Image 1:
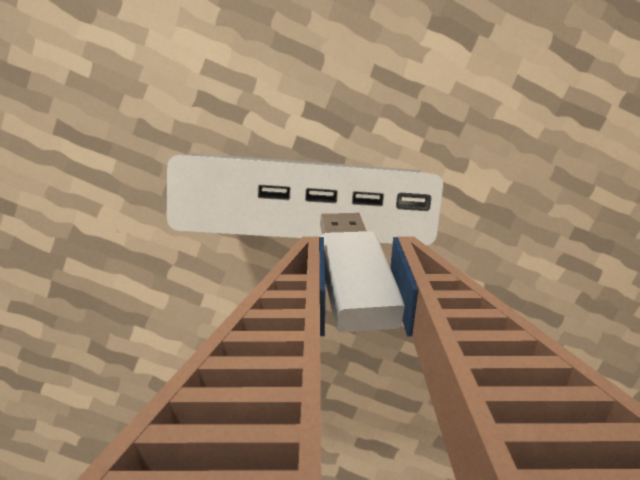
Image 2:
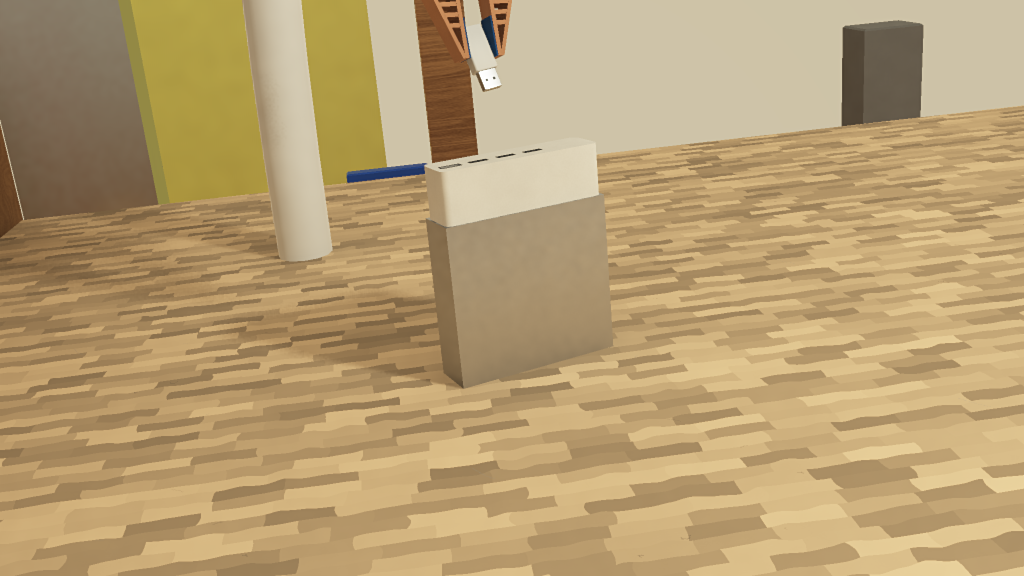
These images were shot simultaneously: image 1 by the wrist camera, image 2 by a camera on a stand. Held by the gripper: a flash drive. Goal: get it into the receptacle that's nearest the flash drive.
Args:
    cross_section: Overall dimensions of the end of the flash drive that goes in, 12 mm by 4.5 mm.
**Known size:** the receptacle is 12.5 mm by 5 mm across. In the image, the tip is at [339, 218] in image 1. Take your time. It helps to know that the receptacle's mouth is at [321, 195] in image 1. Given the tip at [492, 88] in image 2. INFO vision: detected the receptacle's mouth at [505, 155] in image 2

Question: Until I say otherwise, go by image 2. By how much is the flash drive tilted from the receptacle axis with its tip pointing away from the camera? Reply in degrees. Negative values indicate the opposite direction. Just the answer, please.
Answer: -21

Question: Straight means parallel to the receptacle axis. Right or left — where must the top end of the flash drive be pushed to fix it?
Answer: It must be pushed to the right.

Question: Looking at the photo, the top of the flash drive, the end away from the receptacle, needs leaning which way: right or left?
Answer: right

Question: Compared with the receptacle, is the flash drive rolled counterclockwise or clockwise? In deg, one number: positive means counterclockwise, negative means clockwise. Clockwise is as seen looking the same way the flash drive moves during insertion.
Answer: 4

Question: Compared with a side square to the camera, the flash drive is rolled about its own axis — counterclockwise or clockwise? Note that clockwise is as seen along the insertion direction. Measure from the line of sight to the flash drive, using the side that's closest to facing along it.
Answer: Counterclockwise

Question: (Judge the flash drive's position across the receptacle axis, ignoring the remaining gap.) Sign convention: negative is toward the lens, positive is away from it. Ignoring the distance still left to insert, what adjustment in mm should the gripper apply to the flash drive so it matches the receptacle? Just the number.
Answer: -1.8

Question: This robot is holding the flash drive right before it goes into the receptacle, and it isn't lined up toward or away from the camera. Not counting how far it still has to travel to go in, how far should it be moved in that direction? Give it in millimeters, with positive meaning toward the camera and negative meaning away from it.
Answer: +1.8 mm
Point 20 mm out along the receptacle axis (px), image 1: [325, 200]
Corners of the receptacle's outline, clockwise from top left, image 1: [306, 188], [337, 190], [336, 202], [305, 200]
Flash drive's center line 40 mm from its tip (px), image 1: [370, 317]
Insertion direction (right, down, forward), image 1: [-0.06, -0.19, 0.98]
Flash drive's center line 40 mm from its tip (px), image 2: [468, 29]
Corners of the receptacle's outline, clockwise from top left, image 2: [494, 157], [512, 153], [516, 154], [498, 158]
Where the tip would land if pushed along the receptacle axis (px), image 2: [498, 155]
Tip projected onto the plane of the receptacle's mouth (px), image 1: [328, 204]

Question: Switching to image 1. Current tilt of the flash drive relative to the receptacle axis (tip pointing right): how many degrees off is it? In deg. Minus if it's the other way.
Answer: -5

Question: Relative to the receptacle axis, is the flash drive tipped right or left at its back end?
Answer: Right
